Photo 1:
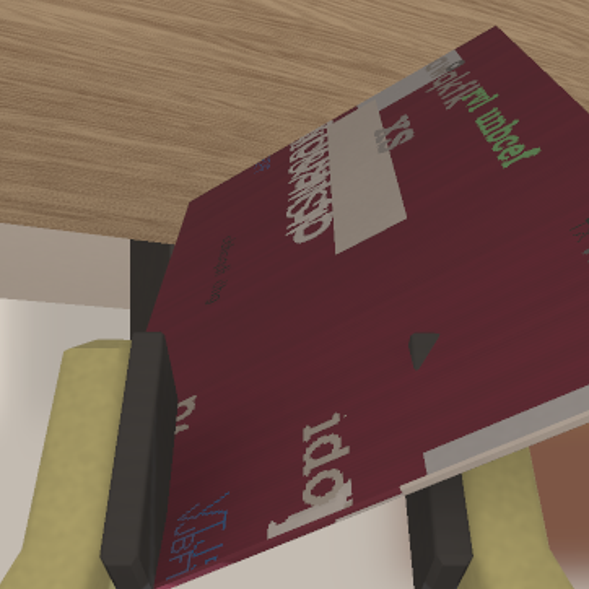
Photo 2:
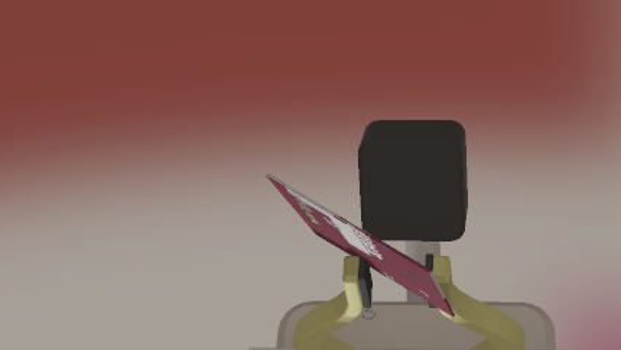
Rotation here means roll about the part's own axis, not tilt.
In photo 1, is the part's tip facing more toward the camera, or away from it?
Away
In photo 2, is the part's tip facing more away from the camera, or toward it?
Toward
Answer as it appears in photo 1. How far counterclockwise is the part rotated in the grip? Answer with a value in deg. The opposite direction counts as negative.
30
